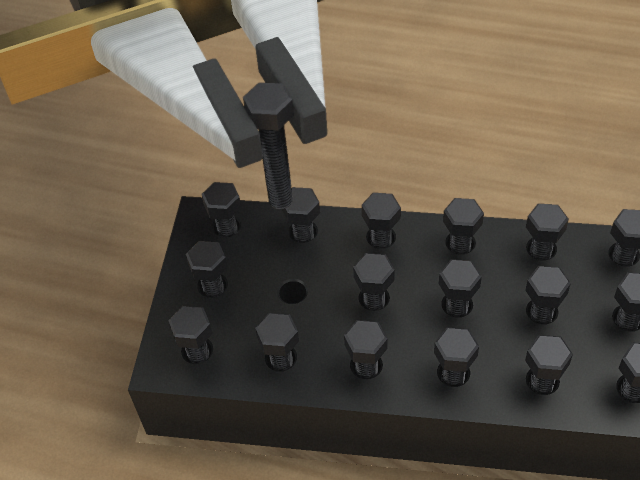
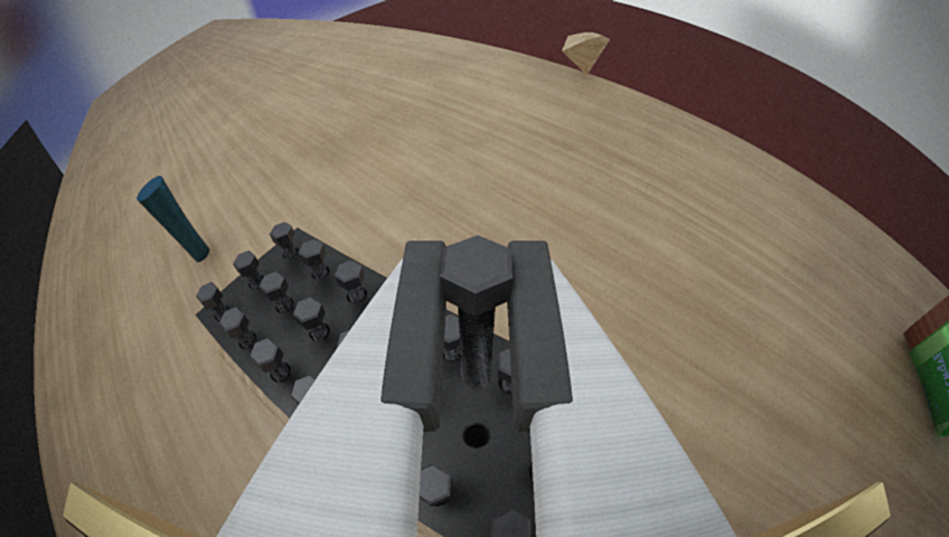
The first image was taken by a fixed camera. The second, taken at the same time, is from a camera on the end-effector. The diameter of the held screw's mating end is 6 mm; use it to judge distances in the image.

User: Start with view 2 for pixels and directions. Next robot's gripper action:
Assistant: It's lined up and straight, so guide it straight in.
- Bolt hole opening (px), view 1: (292, 291)
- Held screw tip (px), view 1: (280, 200)
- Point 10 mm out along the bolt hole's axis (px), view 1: (289, 270)
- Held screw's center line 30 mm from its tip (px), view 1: (269, 112)
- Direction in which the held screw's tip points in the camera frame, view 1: [0.05, 0.61, 0.79]
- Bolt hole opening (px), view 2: (476, 435)
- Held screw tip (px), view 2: (476, 377)
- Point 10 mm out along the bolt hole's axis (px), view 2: (476, 424)
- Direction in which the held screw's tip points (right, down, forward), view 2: [0.00, 0.70, 0.72]
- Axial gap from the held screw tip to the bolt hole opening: 3.89 cm
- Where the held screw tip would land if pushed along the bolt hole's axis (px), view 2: (476, 435)
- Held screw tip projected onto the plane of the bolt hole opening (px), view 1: (292, 291)
